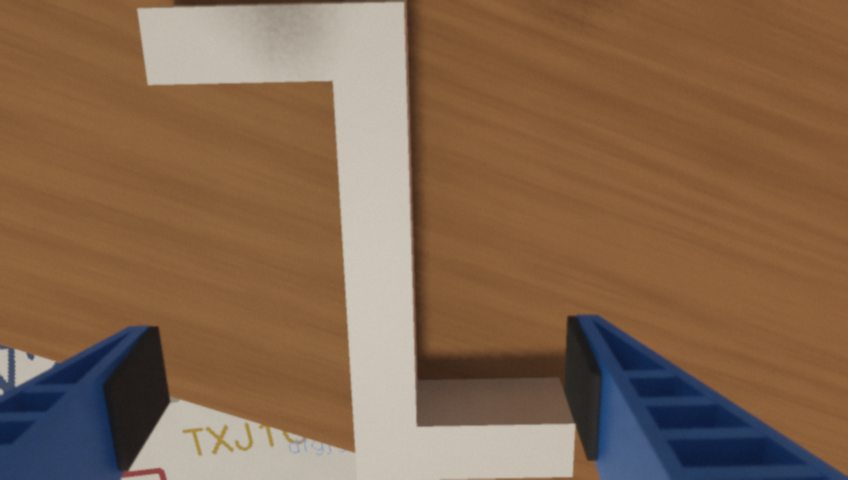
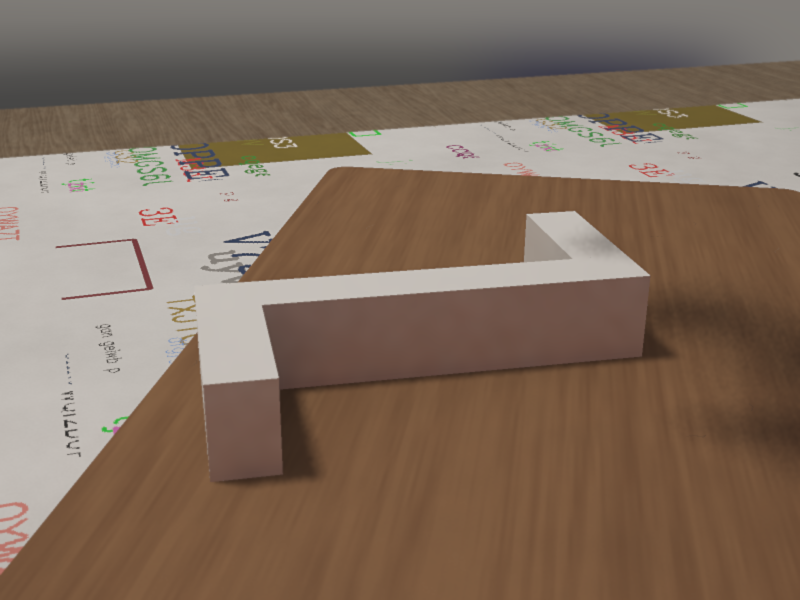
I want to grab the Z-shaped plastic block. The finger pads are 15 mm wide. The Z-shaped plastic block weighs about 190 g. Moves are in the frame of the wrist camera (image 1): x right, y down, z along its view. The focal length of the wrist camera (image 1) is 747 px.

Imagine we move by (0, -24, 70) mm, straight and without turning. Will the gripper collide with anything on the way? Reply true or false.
false

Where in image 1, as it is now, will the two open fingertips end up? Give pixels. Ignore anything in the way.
(255, 232) and (516, 226)
